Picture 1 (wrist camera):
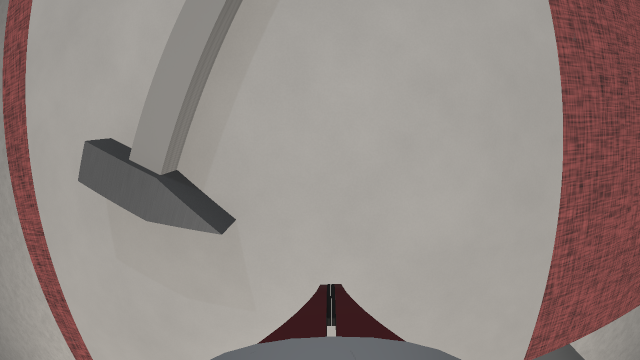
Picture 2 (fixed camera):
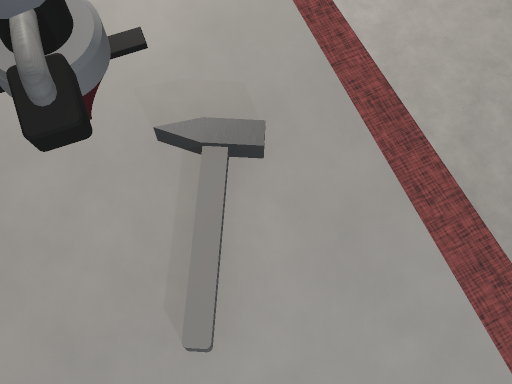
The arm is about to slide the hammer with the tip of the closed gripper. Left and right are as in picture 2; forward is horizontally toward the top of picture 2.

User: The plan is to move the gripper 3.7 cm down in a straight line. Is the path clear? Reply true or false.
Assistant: false
